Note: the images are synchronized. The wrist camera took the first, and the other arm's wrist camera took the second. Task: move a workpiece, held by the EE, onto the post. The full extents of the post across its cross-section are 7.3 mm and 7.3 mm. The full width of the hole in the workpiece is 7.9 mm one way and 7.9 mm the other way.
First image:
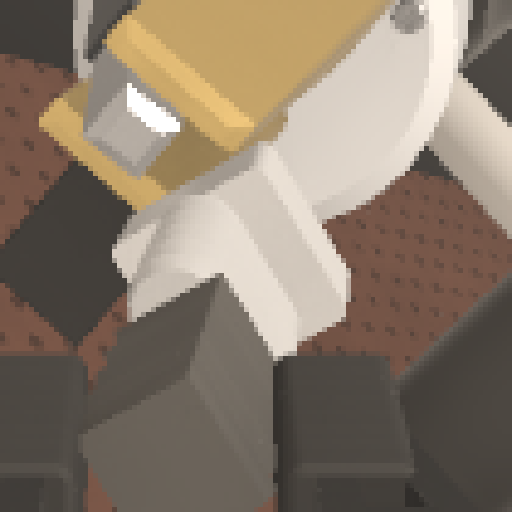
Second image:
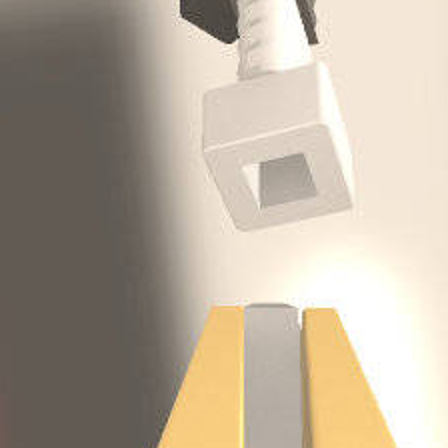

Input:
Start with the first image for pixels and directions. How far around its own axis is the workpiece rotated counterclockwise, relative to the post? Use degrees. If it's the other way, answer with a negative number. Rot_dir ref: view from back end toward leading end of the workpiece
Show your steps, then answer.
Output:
Across its leading end, its midline runs from [195, 177] to [282, 318]
Matched to the post, that would run from [174, 195] to [303, 302]
So it's rolled about 19° clockwise
Answer: -19

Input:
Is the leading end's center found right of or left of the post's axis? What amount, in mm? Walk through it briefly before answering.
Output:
Leading end at [239, 248], post at [131, 136]
Gap along the axis ≈ 11.5 mm
Pushed straight on, it lands at [235, 206]
Its miss has a component of 103.7 px right
Scale that way ≈ 9.95 px/mm
Offset = 103.7 / 9.95 = 10.4 mm
Answer: 10.4 mm right

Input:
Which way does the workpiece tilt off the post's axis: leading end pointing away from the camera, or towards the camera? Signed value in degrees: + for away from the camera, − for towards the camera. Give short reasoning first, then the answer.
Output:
If it were straight, the workpiece would be seen about 22° from end-on
It's seen about 17° from end-on
Its back end leans 22 - 17 = 5° towards the camera, so its leading end points away from the camera
Answer: 5

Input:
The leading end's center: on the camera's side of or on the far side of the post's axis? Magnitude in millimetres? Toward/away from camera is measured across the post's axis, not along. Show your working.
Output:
The first image: leading end at [239, 248], post at [131, 136]
The second image: leading end at [280, 181], post at [269, 311]
Let g be the gap along the axis, d the offset away from the first image's camera, and s the offset to the right in the first image
s ≈ 10.4 mm
In the first image it looks 9.8 mm out along the axis: 0.32 g + 0.95 d - 0.08 s = 9.8
In the second image it looks 16.2 mm out along the axis: 0.88 g + 0.33 d + 0.35 s = 16.2
Solving: g = 11.5 mm, d = 7.3 mm
Answer: 7.3 mm to the far side

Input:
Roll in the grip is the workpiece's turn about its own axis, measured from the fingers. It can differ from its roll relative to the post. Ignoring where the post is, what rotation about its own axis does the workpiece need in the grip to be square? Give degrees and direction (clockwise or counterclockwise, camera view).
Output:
32° clockwise

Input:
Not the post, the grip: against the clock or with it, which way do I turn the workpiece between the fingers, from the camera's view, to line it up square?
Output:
with

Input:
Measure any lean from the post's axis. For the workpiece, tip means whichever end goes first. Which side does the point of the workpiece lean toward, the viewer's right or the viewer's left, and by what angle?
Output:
The viewer's right, 7°

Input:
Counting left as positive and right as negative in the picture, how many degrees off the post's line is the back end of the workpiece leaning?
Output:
7°
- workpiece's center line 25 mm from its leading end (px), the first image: [212, 335]
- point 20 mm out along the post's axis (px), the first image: [126, 207]
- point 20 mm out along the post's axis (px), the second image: [268, 185]
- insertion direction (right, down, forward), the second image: [-0.01, 0.92, -0.40]
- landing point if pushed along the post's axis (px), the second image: [281, 260]

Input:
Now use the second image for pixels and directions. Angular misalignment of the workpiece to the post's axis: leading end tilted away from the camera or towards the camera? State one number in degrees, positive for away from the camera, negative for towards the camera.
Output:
-9

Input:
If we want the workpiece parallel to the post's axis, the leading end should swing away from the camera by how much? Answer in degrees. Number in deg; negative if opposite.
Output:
9

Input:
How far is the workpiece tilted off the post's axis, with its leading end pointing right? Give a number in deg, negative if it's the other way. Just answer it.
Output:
1
